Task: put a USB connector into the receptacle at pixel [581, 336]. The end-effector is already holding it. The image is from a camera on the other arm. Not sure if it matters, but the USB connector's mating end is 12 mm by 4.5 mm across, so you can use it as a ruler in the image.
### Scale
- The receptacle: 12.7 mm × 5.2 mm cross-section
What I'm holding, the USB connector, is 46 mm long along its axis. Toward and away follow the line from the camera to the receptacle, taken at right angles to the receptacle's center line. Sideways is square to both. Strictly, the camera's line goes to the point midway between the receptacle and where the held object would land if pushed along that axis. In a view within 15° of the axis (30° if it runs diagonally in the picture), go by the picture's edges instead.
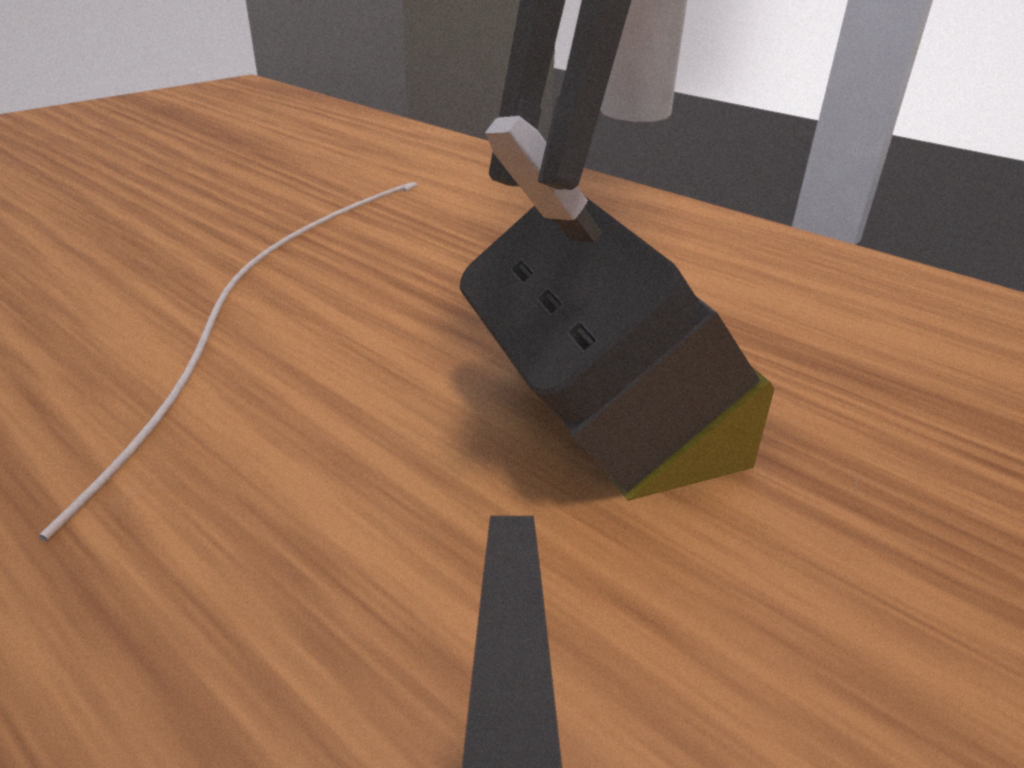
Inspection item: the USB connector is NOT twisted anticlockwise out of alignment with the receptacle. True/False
False

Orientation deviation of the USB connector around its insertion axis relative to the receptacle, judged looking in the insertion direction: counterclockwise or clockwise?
counterclockwise

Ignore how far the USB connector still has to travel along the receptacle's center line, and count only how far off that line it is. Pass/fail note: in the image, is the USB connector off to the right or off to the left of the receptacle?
Off to the right

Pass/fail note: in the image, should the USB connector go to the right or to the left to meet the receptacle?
To the left

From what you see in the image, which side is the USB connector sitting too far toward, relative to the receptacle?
The right

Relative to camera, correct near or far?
Near

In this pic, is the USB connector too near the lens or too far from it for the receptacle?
Too far
